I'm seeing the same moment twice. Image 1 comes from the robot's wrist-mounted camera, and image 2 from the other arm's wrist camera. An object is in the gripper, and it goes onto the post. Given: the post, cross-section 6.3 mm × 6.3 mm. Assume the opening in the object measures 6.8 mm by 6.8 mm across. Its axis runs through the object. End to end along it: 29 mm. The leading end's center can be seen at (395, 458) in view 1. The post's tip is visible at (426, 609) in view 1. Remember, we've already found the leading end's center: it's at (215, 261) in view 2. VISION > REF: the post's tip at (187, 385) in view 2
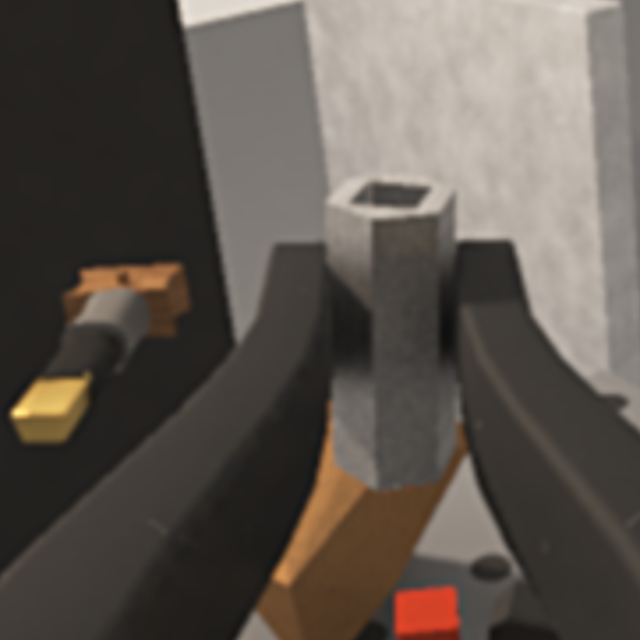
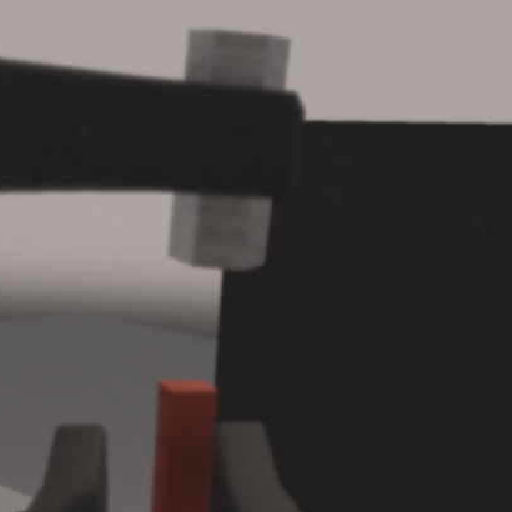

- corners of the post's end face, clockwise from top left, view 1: (395, 592), (454, 587), (458, 627), (396, 633)
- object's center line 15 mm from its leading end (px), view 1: (393, 327)
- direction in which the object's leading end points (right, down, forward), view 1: [0.01, 0.96, 0.29]
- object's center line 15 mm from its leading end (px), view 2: (227, 147)
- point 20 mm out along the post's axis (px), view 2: (197, 234)
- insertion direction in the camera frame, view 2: [-0.06, 0.99, 0.16]
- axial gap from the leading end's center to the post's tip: 16.5 mm
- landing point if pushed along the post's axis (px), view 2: (207, 382)
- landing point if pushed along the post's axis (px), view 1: (412, 590)

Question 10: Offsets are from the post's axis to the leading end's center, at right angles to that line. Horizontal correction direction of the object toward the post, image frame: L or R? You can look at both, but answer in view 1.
R

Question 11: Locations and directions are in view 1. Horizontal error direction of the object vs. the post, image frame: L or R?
L

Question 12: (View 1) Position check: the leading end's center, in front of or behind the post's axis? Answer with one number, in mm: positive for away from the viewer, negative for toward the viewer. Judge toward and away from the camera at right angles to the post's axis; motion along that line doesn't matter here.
3.4

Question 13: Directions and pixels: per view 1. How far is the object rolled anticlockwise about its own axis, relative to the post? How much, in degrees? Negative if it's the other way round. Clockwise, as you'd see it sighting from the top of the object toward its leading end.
-17

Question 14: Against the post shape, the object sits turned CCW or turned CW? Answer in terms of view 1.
CW
